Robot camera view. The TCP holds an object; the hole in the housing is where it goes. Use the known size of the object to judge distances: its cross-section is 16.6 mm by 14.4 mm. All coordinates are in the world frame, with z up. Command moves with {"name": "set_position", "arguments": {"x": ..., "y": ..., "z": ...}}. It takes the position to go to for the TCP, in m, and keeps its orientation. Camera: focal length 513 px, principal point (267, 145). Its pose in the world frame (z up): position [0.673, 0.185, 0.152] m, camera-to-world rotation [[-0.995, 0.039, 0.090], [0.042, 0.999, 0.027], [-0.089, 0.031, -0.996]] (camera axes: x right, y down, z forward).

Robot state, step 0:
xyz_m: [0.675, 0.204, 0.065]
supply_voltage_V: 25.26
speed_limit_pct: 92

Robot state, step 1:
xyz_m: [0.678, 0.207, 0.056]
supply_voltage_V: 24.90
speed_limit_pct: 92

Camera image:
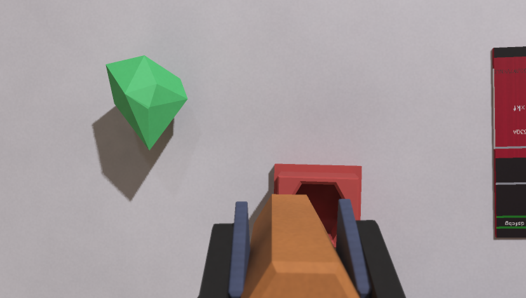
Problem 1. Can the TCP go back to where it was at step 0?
{"name": "set_position", "arguments": {"x": 0.675, "y": 0.204, "z": 0.065}}

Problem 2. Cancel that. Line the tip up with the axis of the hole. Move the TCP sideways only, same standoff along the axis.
{"name": "set_position", "arguments": {"x": 0.671, "y": 0.206, "z": 0.056}}

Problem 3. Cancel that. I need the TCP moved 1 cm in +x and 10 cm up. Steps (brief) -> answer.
Now at [0.678, 0.207, 0.056]
Move by [0.010, 0.000, 0.100]
x: 0.678 + 0.010 = 0.688
y: 0.207 + 0.000 = 0.207
z: 0.056 + 0.100 = 0.156
Final answer: {"name": "set_position", "arguments": {"x": 0.688, "y": 0.207, "z": 0.156}}
